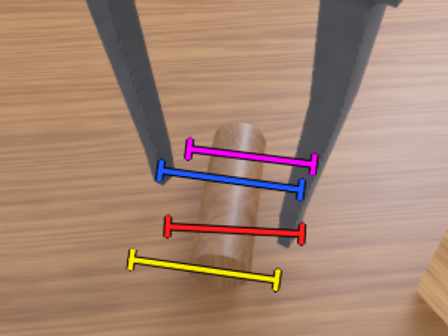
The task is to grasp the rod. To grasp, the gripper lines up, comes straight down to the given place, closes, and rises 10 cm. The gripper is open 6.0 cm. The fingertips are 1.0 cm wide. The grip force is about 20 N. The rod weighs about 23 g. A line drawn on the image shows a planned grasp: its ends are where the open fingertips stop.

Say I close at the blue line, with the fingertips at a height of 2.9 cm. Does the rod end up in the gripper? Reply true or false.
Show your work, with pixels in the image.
Open fingertips: (160, 170) and (301, 189)
Way in: clear.
Between the pads: nothing. They close 0.4 cm short of it.
Answer: false
